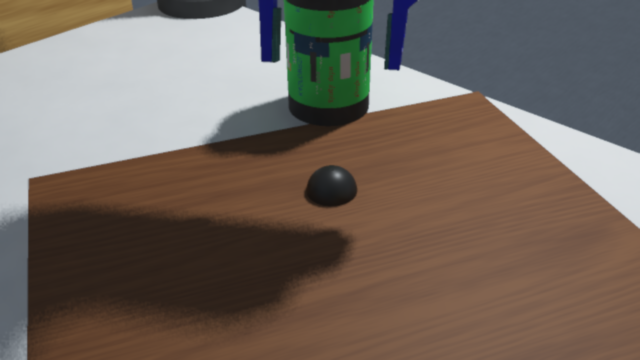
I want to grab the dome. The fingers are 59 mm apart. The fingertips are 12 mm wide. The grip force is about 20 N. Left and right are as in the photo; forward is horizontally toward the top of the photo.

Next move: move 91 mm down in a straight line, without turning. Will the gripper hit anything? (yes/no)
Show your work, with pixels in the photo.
Path of the gripper's tip: (330, 65) to (330, 196)
Height above the table: 84 mm to -7 mm
After 84 mm, a finger hits the table at (391, 189).
Answer: yes
